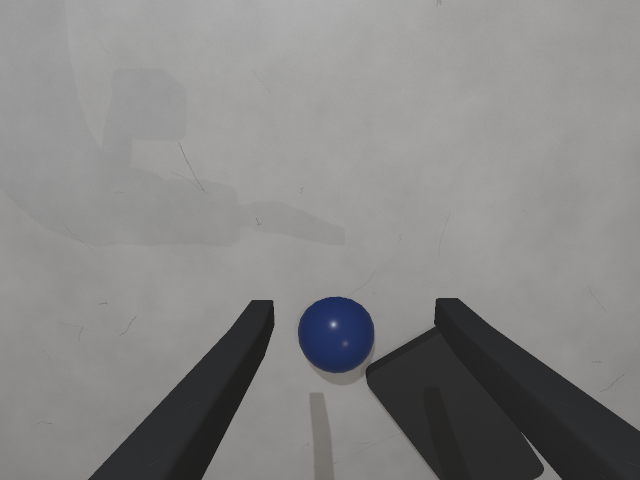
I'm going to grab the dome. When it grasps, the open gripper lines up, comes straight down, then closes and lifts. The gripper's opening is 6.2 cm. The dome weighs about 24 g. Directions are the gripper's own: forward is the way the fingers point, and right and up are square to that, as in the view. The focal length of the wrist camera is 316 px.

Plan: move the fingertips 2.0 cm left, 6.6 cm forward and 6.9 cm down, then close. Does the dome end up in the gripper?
No
